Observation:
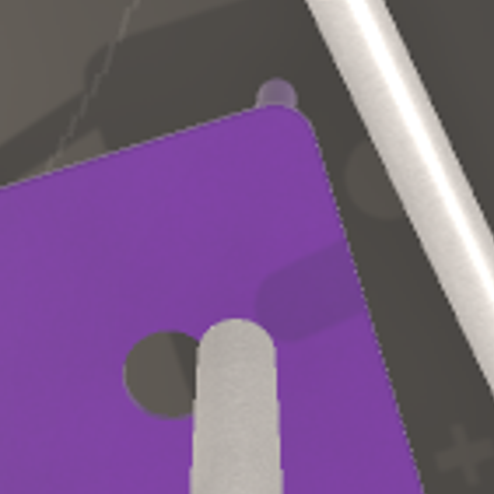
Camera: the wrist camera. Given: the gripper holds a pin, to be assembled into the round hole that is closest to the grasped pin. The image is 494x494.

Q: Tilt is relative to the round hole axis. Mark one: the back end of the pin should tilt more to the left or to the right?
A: left
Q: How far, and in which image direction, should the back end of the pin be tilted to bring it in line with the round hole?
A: 2.9° to the left
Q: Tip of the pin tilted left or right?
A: Left
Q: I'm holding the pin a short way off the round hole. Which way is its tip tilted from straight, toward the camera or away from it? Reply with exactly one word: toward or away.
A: toward
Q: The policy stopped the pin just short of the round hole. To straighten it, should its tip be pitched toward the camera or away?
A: Its tip should be pitched away from the camera.
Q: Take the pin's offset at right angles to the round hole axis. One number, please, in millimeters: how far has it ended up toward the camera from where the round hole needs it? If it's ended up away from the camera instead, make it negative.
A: +6.7 mm
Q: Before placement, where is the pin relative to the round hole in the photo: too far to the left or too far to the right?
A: It's too far to the right.
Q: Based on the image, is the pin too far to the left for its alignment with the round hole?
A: No
